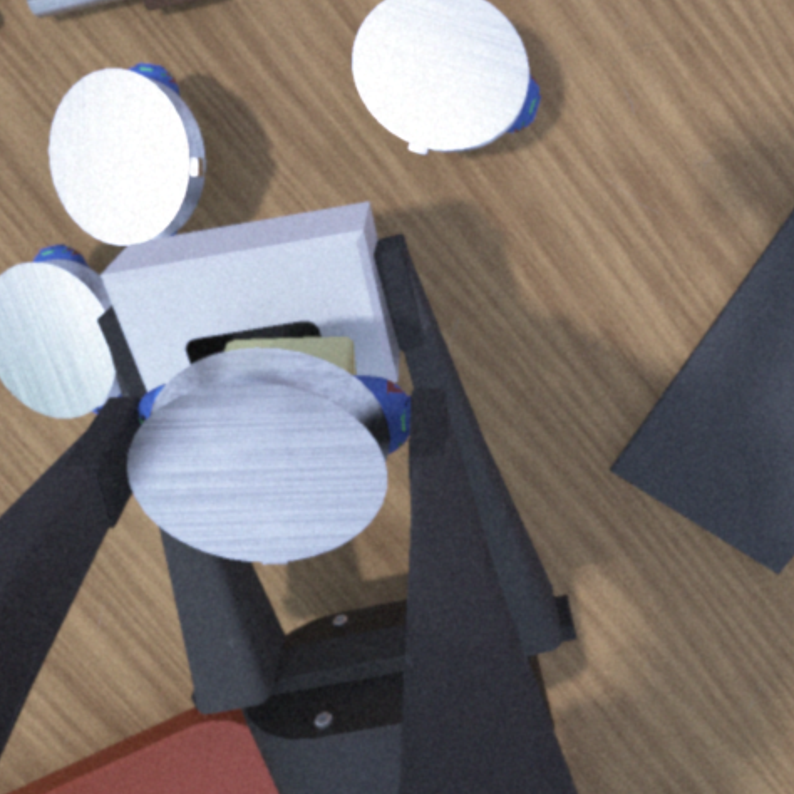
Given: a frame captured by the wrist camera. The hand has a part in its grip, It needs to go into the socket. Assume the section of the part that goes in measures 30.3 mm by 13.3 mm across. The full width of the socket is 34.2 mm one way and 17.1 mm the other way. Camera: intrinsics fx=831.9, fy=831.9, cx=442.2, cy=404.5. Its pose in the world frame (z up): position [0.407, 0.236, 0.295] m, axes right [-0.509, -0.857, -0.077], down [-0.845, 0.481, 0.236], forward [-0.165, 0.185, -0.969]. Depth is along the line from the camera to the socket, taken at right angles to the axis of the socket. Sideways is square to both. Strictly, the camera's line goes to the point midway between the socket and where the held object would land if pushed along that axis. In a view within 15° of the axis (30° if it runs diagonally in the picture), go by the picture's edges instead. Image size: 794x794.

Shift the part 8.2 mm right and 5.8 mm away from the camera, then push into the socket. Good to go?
Not yet. That move goes the wrong way. Turn the part 8 deg counterclockwise, as seen from its tail end. Move the part 8.2 mm left and 5.8 mm away from the camera. Then slide it straight in.
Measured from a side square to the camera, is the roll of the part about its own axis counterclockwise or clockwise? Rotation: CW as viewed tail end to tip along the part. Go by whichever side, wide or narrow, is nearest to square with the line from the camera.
counterclockwise
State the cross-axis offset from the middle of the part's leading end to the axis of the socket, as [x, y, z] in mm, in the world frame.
[3.1, 9.6, 0.2]
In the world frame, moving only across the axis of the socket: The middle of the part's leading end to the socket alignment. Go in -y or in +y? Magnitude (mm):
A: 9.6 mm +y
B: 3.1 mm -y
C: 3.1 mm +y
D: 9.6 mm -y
A
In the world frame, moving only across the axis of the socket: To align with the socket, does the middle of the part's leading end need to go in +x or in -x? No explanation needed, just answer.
+x
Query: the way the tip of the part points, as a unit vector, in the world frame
[0.29, -0.07, -0.95]
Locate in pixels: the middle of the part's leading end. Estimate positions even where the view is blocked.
(293, 361)
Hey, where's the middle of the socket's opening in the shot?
(258, 360)
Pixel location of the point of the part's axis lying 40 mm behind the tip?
(265, 453)
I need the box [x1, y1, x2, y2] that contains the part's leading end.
[230, 336, 355, 386]
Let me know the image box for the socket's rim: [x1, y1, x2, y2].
[181, 318, 333, 399]
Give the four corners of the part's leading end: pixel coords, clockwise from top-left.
(230, 340), (350, 336), (355, 382), (238, 386)
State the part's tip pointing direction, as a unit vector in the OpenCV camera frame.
[-0.01, -0.51, 0.86]
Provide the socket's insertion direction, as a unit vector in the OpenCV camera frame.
[-0.01, -0.51, 0.86]
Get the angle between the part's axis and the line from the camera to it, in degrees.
29 deg
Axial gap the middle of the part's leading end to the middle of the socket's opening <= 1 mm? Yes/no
no
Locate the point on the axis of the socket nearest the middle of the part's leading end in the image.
(254, 370)
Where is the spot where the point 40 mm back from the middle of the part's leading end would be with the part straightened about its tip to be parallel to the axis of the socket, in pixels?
(265, 453)
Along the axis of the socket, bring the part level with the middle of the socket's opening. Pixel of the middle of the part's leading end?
(296, 351)
